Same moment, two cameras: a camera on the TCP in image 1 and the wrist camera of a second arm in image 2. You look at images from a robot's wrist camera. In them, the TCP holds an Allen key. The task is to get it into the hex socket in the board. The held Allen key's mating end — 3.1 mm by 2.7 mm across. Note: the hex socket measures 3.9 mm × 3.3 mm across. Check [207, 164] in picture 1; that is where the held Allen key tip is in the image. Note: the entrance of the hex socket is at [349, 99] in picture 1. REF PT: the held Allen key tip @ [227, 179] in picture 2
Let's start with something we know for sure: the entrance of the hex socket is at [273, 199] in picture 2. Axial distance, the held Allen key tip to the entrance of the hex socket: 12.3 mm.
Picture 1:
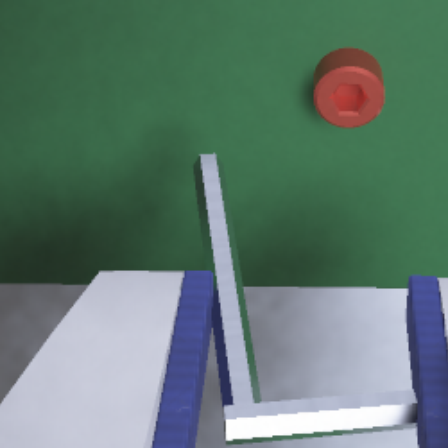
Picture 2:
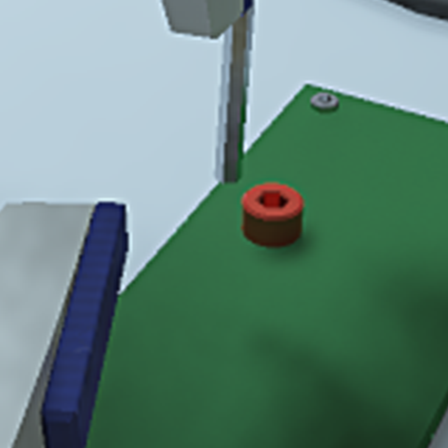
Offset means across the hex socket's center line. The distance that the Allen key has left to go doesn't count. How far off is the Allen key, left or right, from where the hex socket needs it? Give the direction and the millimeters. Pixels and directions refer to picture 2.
5.5 mm left
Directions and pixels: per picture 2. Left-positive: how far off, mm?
5.5 mm
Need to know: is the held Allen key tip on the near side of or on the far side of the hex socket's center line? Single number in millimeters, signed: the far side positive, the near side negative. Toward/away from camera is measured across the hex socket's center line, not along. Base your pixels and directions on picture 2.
-13.6
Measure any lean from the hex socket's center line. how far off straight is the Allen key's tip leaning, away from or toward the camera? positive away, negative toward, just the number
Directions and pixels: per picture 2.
-8°
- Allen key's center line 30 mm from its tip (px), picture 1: [235, 359]
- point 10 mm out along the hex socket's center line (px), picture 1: [352, 149]
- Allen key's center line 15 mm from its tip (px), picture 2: [236, 54]
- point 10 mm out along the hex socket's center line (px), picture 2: [276, 132]
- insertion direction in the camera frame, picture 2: [-0.05, 0.83, 0.55]
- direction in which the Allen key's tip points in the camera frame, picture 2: [-0.09, 0.90, 0.43]
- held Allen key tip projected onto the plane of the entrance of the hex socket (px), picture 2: [225, 264]
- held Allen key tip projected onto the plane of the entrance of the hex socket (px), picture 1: [215, 102]
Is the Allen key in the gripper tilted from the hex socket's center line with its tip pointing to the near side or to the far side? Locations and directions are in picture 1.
far side
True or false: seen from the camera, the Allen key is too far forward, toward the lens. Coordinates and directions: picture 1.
False
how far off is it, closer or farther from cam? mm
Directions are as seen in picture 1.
farther, 0.8 mm
